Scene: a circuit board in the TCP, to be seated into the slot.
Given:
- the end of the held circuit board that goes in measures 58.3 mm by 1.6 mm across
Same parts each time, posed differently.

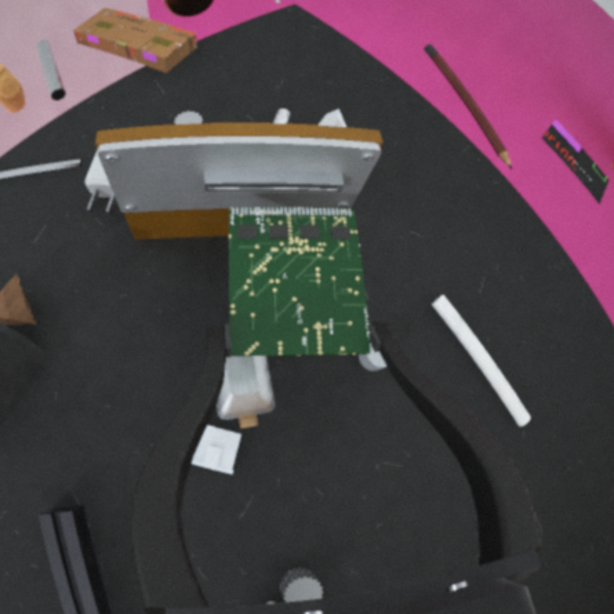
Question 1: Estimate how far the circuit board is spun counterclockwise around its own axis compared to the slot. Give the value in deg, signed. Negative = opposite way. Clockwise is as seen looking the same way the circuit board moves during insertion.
3.2

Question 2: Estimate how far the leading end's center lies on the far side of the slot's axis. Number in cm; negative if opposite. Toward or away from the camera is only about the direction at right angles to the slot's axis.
0.88

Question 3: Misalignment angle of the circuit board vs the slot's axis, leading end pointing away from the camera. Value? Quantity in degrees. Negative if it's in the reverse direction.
1.4

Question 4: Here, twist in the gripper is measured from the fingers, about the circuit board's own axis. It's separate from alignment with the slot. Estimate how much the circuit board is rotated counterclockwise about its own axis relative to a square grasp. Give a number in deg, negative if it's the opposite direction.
3.1
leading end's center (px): (292, 207)
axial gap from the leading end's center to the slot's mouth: 0.68 cm

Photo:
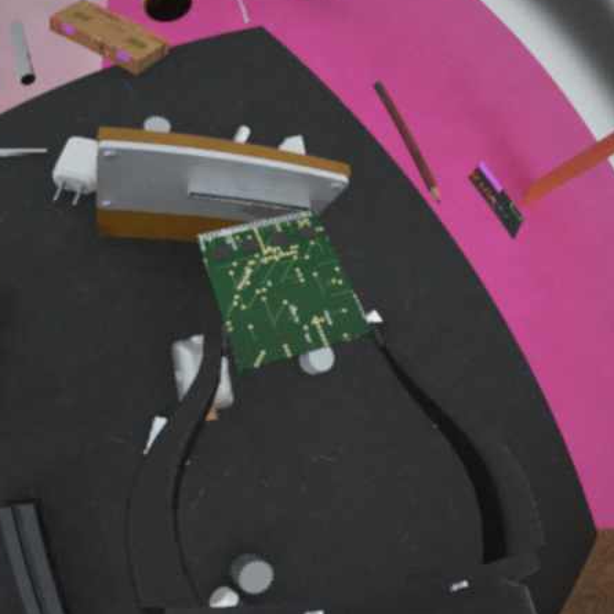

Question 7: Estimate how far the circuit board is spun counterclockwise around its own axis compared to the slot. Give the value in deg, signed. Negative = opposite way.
15.1

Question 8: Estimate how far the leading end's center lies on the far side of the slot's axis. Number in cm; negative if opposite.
-0.42

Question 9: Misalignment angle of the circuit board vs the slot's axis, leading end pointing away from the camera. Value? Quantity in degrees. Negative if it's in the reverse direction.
9.3

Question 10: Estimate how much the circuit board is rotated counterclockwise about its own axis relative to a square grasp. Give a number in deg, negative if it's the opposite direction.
1.4
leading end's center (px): (255, 222)
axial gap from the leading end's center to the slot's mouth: 1.39 cm
